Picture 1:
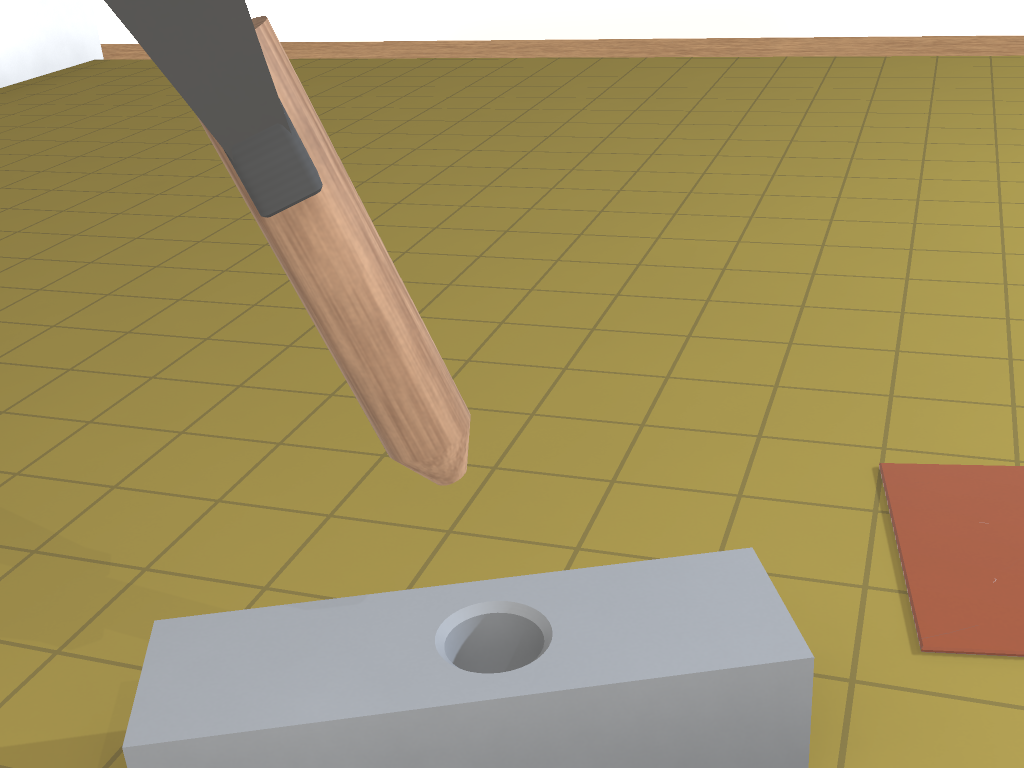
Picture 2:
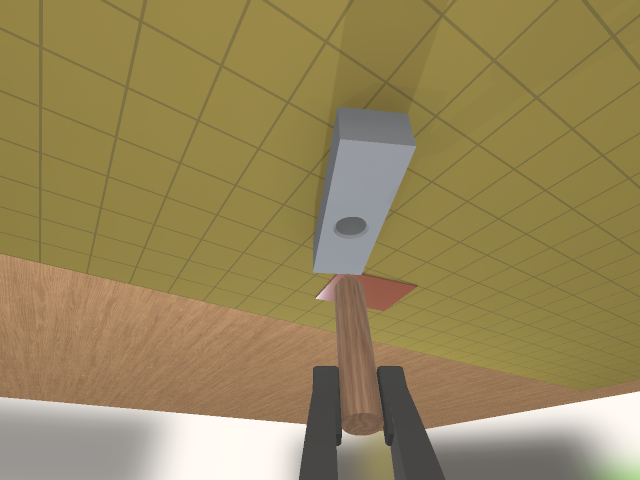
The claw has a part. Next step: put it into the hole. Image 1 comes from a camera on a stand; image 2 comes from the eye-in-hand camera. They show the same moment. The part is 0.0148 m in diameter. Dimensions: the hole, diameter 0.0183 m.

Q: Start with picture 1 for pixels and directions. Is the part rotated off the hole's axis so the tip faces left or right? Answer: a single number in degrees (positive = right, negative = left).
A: 19.4
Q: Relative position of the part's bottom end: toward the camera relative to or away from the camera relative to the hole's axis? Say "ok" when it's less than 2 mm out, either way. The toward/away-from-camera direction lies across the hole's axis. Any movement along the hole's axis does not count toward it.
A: toward
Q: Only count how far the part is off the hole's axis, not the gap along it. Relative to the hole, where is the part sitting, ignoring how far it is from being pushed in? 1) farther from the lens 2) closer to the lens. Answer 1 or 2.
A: 2
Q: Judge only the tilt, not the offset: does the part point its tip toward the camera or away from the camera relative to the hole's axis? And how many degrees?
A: away, 3.9 degrees
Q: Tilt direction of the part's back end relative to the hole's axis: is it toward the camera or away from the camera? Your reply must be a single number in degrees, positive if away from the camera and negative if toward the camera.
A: -3.9
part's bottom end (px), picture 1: (451, 474)
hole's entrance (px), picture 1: (493, 635)
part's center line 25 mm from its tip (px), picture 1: (385, 351)
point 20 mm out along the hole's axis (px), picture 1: (485, 542)
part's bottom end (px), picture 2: (347, 277)
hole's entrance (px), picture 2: (351, 228)
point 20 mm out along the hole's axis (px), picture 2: (353, 256)
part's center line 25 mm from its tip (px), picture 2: (351, 313)
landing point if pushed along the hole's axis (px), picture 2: (344, 222)
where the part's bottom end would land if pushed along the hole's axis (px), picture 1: (468, 656)
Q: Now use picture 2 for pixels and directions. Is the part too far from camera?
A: No
